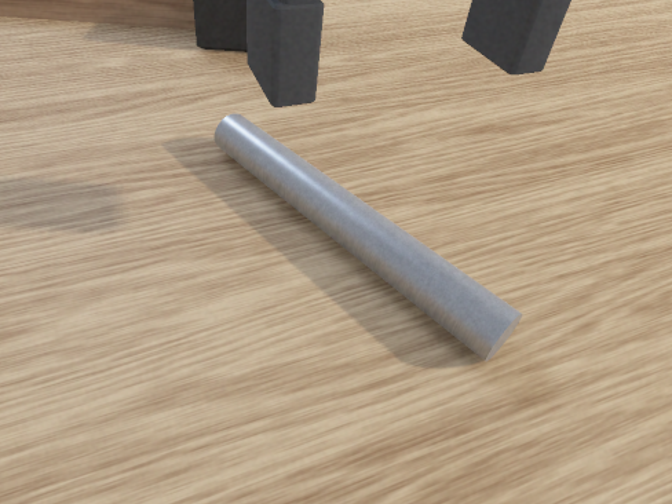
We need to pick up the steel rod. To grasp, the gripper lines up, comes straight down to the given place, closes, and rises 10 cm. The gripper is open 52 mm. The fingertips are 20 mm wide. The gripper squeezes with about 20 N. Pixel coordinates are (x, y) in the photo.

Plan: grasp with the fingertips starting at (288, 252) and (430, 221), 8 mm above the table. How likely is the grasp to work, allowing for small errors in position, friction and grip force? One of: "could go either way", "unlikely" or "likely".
could go either way
